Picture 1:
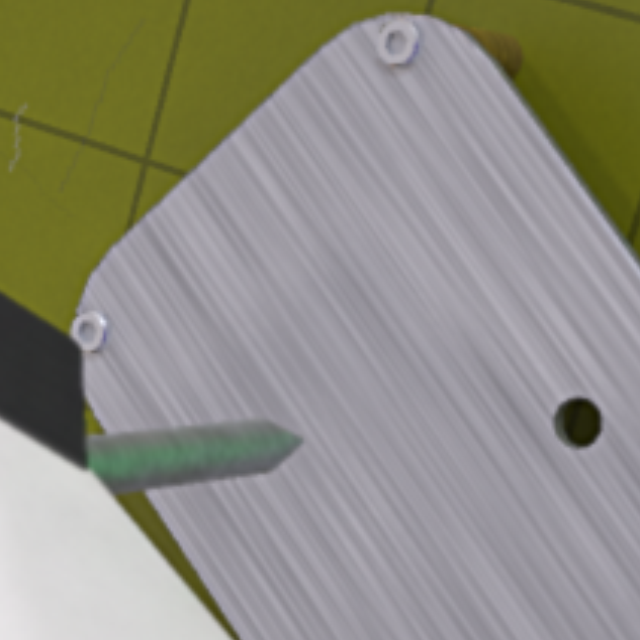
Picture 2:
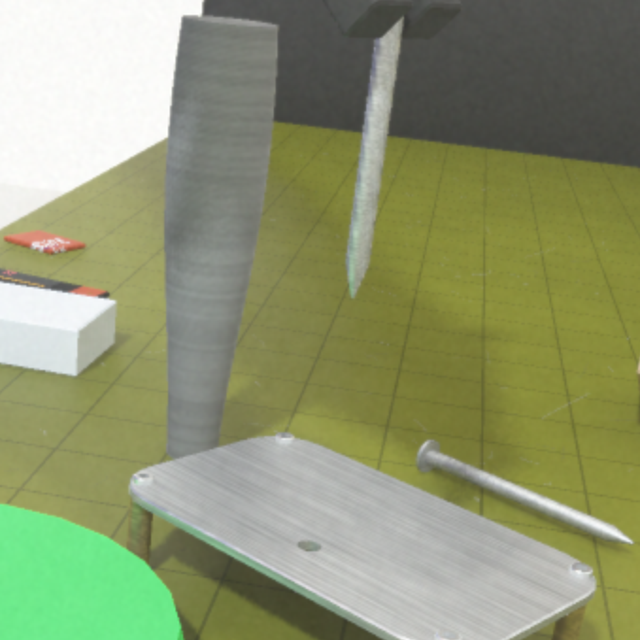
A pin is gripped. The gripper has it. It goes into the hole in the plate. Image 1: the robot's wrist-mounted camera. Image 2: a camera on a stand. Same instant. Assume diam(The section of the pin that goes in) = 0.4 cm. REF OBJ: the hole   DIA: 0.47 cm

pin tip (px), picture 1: (300, 441)
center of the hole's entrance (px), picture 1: (577, 423)
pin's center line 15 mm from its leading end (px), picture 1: (196, 453)
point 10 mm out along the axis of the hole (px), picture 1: (532, 429)
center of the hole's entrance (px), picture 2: (309, 545)
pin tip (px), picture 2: (352, 297)
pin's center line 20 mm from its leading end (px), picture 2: (368, 180)
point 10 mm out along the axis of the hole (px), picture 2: (315, 498)
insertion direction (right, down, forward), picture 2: [-0.10, 0.91, 0.40]
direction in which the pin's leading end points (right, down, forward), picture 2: [-0.10, 0.91, 0.40]
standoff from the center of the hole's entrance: 49.0 mm
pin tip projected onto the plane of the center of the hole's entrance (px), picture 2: (318, 549)
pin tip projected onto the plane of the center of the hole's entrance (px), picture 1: (562, 409)

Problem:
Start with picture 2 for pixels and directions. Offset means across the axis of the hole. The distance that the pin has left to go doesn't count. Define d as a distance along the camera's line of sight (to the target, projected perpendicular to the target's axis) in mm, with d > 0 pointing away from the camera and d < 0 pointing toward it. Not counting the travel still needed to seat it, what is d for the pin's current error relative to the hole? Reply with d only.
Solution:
-0.8

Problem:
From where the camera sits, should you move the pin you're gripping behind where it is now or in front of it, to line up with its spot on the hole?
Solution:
Behind

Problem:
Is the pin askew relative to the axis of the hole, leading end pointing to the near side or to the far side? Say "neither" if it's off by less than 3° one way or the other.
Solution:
neither
